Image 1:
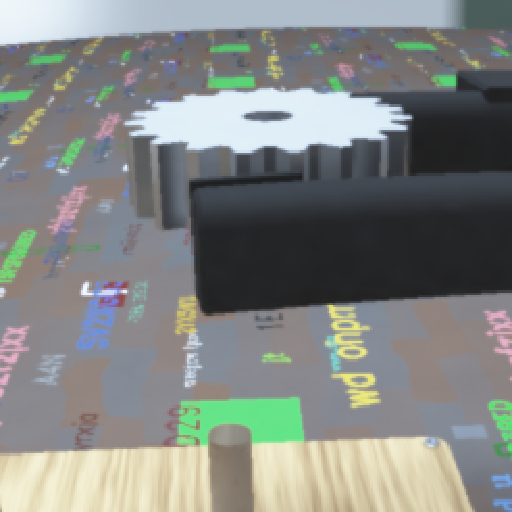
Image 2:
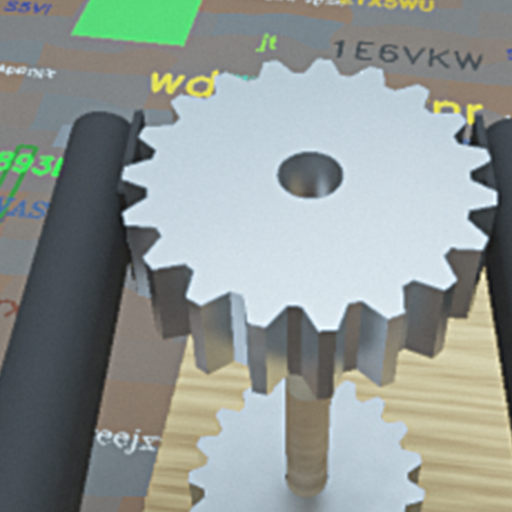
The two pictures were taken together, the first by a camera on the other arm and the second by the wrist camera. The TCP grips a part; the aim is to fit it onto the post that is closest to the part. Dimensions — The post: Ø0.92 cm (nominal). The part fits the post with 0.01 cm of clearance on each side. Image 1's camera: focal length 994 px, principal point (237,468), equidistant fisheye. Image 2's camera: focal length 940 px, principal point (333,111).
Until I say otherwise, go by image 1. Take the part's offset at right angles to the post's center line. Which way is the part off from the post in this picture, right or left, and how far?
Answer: Right, 9 mm
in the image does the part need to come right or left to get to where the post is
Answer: left
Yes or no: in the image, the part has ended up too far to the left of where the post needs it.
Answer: No
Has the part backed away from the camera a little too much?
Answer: Yes
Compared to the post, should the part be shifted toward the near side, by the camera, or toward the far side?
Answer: Toward the near side, 1 mm.
